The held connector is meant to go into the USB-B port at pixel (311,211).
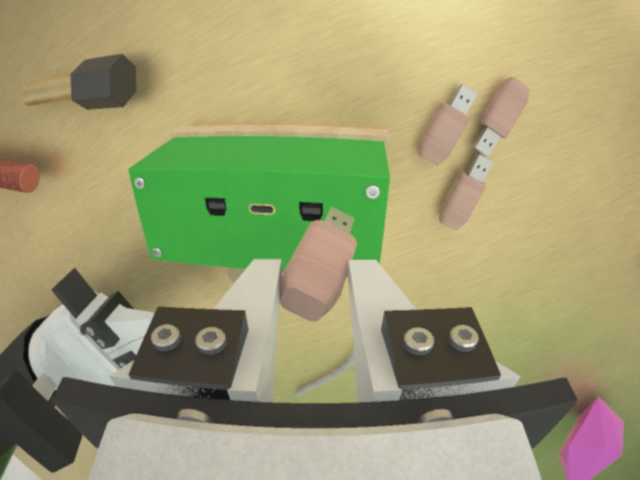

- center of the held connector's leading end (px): (338, 221)
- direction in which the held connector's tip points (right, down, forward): [0.25, -0.53, 0.81]
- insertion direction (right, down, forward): [0.11, -0.54, 0.84]
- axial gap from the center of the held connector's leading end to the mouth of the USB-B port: 11.8 mm
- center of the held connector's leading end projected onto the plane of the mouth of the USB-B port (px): (340, 204)
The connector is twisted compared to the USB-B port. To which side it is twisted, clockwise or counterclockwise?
Clockwise
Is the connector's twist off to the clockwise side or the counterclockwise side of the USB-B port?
clockwise
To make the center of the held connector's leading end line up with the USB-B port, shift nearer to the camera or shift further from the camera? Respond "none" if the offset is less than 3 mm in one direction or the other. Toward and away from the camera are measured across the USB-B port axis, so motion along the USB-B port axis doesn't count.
further
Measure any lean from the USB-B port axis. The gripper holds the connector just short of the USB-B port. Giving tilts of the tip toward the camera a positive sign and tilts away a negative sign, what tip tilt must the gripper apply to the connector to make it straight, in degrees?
-1.6°
